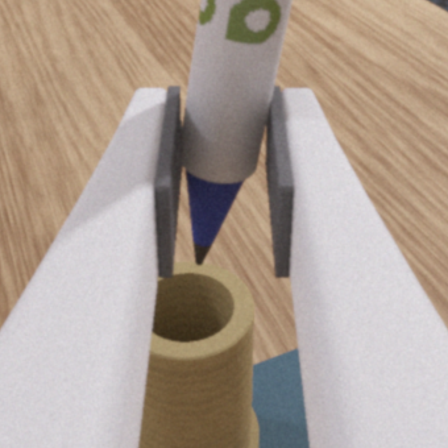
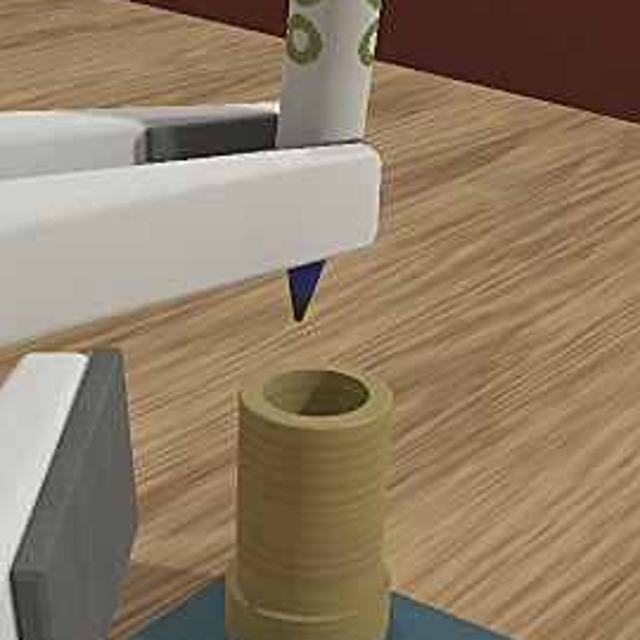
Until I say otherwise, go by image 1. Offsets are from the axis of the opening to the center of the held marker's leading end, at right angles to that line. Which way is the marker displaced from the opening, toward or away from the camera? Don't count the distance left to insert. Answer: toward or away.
toward
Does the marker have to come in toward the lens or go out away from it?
out
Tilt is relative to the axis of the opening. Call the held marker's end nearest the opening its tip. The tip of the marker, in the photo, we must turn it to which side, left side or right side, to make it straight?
right
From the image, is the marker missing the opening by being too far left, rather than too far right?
No
